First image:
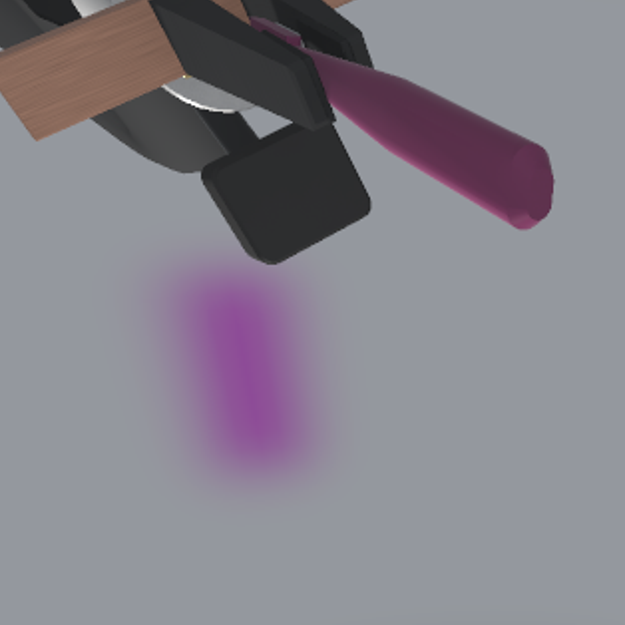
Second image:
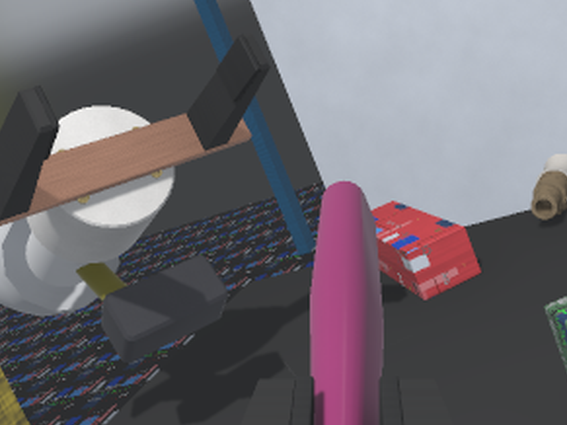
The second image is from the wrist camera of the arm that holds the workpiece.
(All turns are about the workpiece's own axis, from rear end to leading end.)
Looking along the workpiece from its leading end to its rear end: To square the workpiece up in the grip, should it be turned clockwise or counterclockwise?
Counterclockwise

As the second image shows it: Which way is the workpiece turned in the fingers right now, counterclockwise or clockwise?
Counterclockwise

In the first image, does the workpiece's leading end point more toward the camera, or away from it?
Toward

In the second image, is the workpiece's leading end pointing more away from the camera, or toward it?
Away

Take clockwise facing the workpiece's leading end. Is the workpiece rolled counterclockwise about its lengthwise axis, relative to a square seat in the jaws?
No

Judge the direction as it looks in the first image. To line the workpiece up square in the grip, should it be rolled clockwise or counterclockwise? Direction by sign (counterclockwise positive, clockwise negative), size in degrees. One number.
+21
